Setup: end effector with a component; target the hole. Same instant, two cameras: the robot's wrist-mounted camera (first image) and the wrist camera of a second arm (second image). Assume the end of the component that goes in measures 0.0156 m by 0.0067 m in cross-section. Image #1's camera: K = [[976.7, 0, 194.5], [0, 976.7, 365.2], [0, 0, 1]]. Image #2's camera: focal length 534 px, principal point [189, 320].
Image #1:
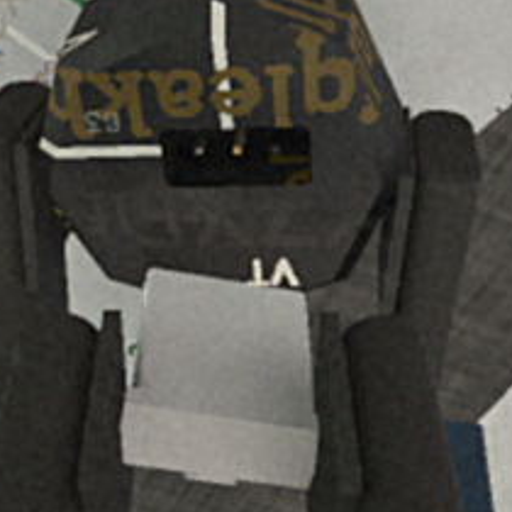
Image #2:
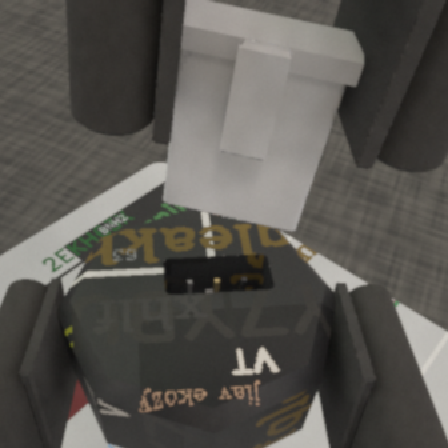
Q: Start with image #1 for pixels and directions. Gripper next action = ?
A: Tilt the component's rear end 6° left and 4° to the far side, pivoting on its leading end. Turn it 17° counterclockwise, as seen from its rear end. Move the component 1 mm left and 5 mm to the near side. Then slide it straight in.
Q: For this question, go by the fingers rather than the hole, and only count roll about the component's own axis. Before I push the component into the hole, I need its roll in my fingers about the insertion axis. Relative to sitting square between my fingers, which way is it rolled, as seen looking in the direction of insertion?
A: Clockwise
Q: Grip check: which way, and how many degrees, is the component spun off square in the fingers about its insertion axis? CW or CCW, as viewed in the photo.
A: CW 11°
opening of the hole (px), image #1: [235, 158]
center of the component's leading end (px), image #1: [221, 305]
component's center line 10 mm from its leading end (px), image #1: [220, 372]
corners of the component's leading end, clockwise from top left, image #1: [148, 265], [306, 291], [289, 342], [138, 318]
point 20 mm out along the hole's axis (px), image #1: [213, 276]
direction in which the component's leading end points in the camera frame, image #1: [0.03, -0.66, 0.75]
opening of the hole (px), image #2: [217, 273]
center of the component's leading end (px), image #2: [232, 202]
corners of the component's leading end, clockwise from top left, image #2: [174, 172], [298, 200], [294, 234], [161, 203]
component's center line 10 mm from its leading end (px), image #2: [249, 123]
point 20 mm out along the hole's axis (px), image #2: [227, 162]
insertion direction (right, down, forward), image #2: [-0.02, 0.61, 0.79]
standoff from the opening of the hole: 18 mm
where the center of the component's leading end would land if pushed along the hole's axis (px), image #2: [222, 300]
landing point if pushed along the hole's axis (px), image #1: [240, 198]
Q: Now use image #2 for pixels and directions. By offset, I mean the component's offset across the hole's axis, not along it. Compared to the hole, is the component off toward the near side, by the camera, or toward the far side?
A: Toward the near side, 5 mm.
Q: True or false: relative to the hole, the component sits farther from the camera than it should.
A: False
